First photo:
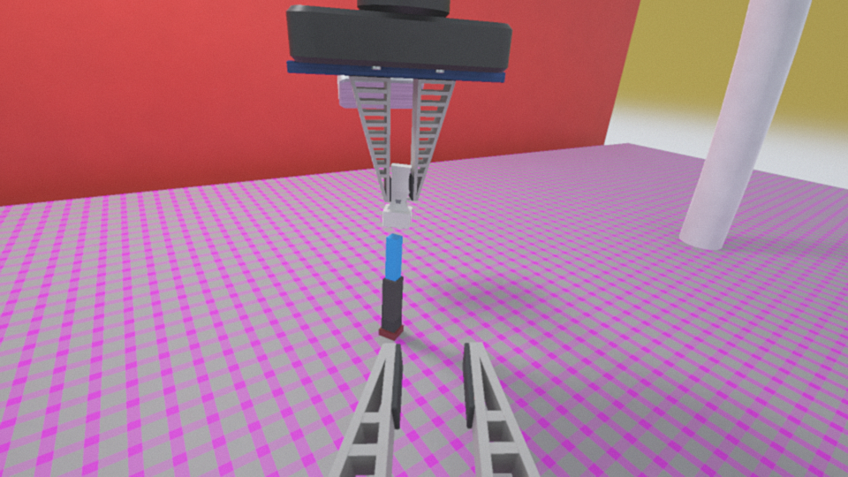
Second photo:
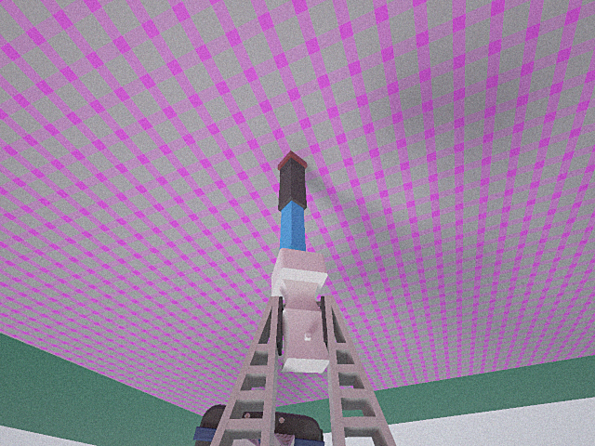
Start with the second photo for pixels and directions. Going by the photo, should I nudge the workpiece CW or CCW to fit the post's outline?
Nudge it 25° CW.

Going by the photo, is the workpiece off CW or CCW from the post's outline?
It's off 25° CCW.

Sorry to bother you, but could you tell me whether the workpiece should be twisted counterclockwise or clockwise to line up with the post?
Clockwise

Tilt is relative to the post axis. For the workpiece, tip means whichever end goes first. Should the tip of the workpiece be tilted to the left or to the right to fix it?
The tip should be tilted to the right.

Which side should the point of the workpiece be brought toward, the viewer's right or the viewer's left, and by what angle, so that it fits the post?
The viewer's right, 3°

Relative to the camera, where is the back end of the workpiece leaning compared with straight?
Toward the camera

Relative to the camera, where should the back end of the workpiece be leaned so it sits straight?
Away from the camera

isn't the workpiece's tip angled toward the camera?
no

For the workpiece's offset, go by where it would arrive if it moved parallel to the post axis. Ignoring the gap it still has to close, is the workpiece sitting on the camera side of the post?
Yes

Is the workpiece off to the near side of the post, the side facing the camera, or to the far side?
near

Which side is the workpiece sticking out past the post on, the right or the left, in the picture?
right

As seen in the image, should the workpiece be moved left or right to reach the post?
Left

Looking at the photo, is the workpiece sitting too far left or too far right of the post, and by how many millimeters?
Too far right, 1.7 mm

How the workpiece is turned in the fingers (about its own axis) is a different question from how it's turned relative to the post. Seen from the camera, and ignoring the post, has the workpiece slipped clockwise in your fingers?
Yes

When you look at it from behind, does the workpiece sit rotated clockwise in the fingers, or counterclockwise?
clockwise

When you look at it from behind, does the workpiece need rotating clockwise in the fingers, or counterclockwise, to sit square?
counterclockwise
